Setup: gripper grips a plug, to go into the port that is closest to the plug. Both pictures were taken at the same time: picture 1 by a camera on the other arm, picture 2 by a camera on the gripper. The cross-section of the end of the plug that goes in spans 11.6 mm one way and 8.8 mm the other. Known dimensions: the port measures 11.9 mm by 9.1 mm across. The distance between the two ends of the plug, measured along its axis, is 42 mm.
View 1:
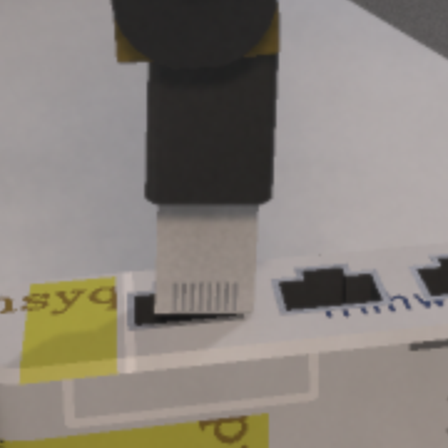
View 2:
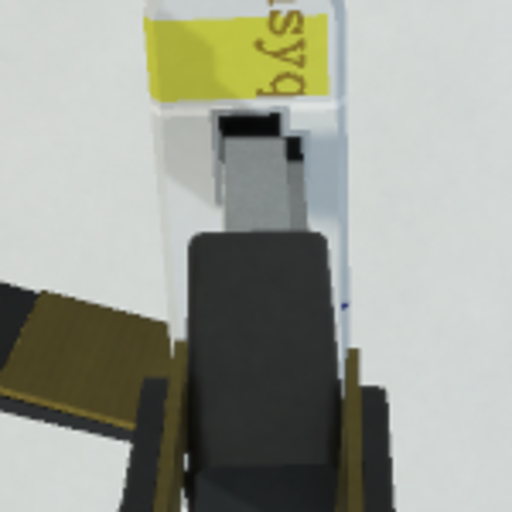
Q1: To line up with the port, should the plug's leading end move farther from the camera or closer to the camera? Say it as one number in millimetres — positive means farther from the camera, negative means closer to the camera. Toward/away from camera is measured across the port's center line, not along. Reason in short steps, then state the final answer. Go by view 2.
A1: View 2: tip at (252, 177), port at (252, 157)
View 1: tip at (204, 300), port at (184, 306)
Let g be the gap along the axis, d the offset away from view 2's camera, and s the offset to the right in view 2
s ≈ 0.0 mm
In view 2 it looks 2.2 mm out along the axis: 0.63 g + 0.78 d = 2.2
In view 1 it looks 0.5 mm out along the axis: 0.87 g + 0.01 d + 0.5 s = 0.5
Solving: g = 0.5 mm, d = 2.4 mm
Final answer: -2.4
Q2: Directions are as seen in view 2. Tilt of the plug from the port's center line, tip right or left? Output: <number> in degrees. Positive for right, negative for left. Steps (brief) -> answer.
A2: Tip at (252, 177)
30 mm back along its center line: (260, 398)
If it were straight, that would be at (254, 386)
The difference has a component of 6.5 px right
At about 10.62 px/mm, that's 6.5 / 10.62 = 0.6 mm
Its rear end leans asin(0.6 / 30) = 1° that way, so its tip points left
Final answer: -1
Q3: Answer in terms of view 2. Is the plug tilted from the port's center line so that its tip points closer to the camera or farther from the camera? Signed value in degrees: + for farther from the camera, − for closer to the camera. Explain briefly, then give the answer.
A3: Tip at (252, 177)
30 mm back along its center line: (260, 398)
If it were straight, that would be at (254, 386)
The difference has a component of 12.8 px farther from the camera
At about 7.67 px/mm, that's 12.8 / 7.67 = 1.7 mm
Its rear end leans asin(1.7 / 30) = 3° that way, so its tip points closer to the camera
Final answer: -3
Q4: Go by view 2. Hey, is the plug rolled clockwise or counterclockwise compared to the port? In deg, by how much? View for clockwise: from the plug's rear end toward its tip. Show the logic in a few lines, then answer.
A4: Across its tip, its midline runs from (212, 177) to (292, 177)
Matched to the port, that would run from (212, 179) to (292, 174)
So it's rolled about 4° clockwise
Final answer: clockwise, 4°
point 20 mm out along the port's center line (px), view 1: (179, 149)
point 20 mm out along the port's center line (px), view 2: (253, 286)
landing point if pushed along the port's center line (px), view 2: (252, 174)
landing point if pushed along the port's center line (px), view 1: (204, 304)
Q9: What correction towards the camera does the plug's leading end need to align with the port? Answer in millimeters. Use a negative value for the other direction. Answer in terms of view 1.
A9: 0.1
